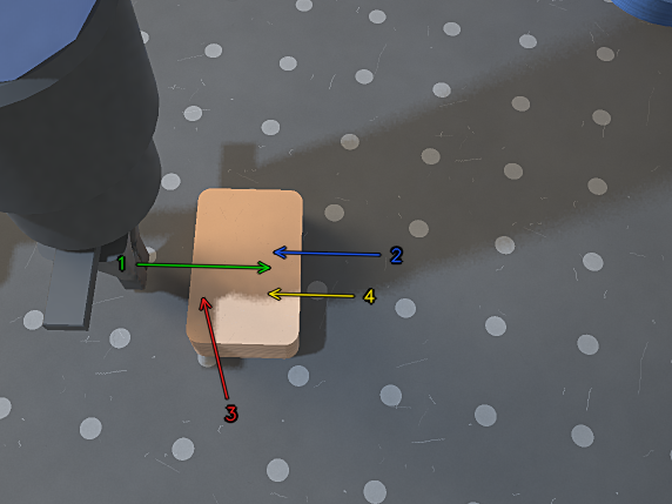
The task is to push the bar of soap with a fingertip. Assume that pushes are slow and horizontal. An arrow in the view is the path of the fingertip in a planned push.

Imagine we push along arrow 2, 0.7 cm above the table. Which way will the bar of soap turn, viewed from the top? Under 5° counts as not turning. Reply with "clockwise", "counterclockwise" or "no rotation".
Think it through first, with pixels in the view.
The push goes from (379, 254) to (275, 252).
In the view, it goes mostly left.
The center of mass is at (248, 272).
The push's line passes above the center of mass.
Pushing left, above the center of mass, turns it counterclockwise.
Answer: counterclockwise
